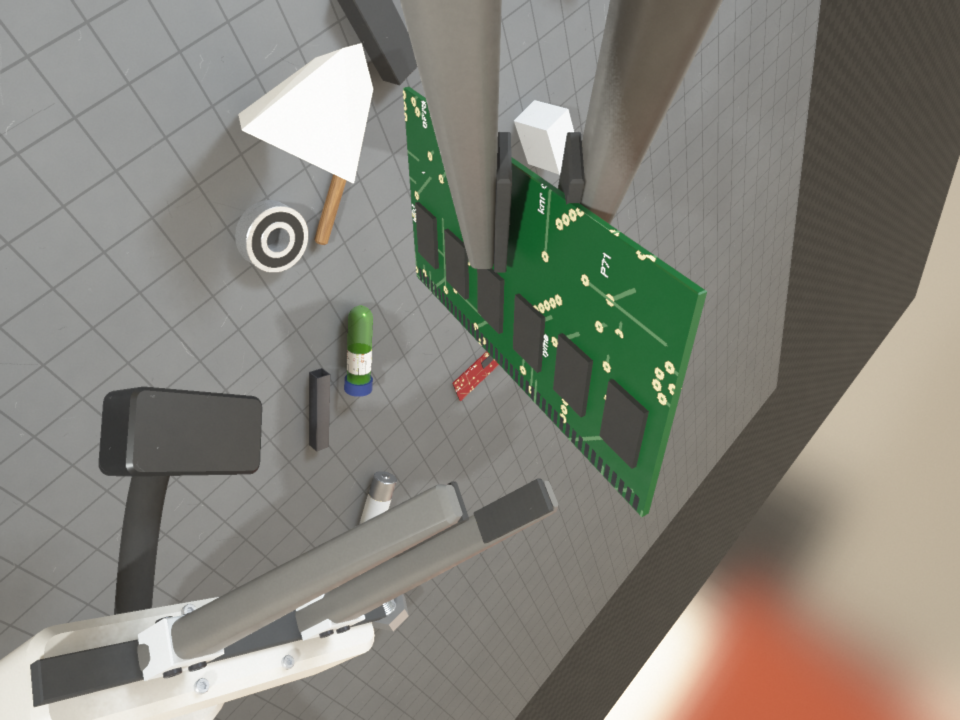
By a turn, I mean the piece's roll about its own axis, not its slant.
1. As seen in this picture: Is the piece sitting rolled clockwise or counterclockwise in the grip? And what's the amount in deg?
30.9° counterclockwise

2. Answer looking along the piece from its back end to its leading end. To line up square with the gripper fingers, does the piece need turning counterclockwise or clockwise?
clockwise
